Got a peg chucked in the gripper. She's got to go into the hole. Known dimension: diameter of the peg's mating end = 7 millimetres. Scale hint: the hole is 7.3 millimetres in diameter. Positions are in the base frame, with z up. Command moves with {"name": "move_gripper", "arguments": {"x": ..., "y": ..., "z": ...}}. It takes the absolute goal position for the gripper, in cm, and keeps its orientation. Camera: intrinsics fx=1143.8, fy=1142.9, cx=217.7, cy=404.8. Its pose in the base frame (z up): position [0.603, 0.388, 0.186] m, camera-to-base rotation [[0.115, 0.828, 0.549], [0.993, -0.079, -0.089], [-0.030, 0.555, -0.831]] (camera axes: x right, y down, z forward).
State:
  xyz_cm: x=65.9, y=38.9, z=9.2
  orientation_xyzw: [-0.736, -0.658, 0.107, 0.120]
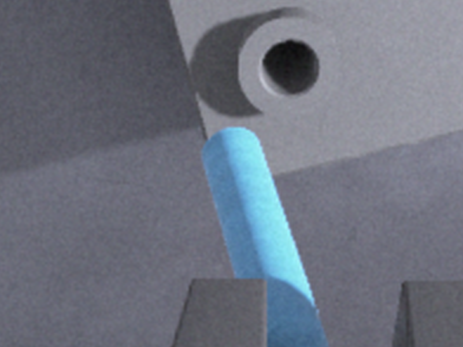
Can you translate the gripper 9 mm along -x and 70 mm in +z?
{"name": "move_gripper", "arguments": {"x": 65.0, "y": 38.9, "z": 16.2}}
